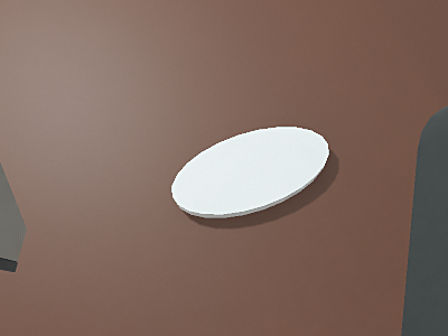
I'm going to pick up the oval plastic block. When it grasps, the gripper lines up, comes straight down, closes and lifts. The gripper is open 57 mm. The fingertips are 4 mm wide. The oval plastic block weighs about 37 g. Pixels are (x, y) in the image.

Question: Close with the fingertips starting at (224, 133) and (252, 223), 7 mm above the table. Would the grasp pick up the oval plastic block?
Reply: Yes.
